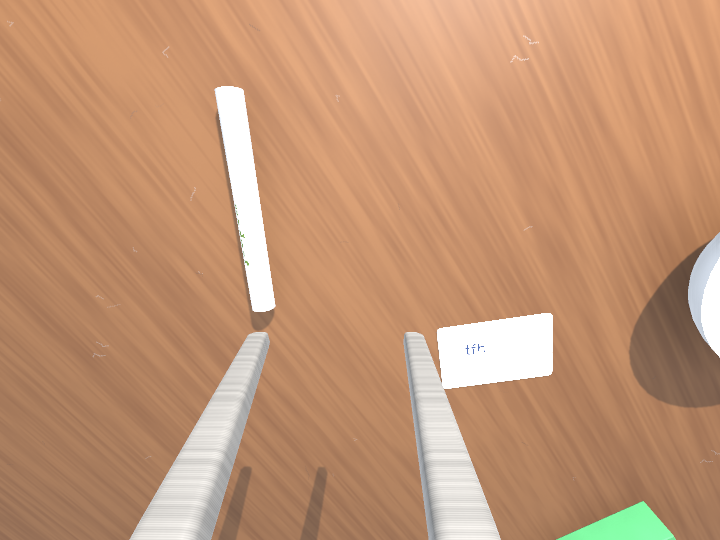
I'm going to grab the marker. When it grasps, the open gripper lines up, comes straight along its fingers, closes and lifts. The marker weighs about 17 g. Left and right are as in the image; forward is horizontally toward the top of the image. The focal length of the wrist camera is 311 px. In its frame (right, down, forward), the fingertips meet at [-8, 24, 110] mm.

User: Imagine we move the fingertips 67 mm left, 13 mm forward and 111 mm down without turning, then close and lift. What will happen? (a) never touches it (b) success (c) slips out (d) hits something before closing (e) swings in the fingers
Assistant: b
